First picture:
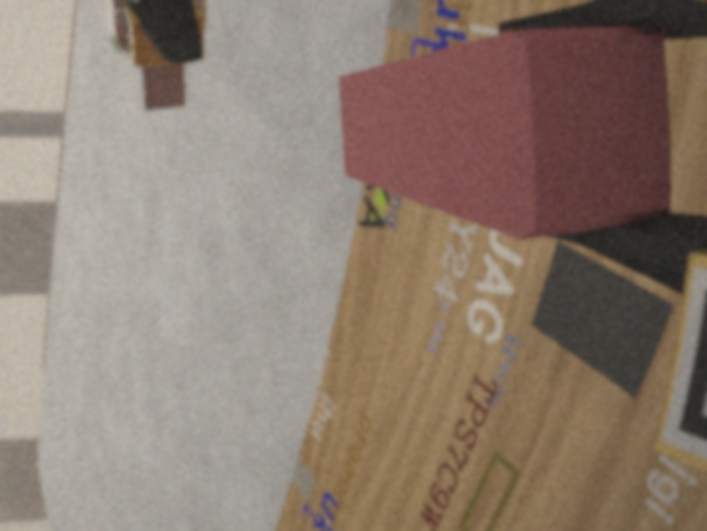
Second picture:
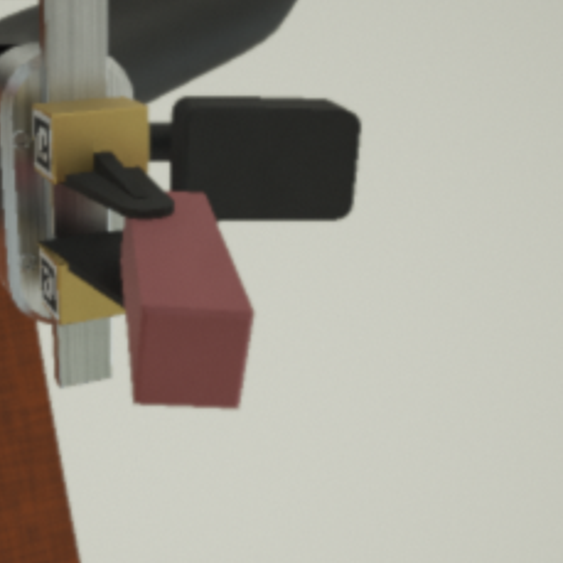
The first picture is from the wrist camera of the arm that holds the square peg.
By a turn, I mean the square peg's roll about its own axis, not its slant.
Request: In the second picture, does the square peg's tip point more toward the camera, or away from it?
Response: toward

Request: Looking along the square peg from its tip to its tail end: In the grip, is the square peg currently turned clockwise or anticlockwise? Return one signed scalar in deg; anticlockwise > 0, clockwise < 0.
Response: -5

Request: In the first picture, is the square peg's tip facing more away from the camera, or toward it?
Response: away
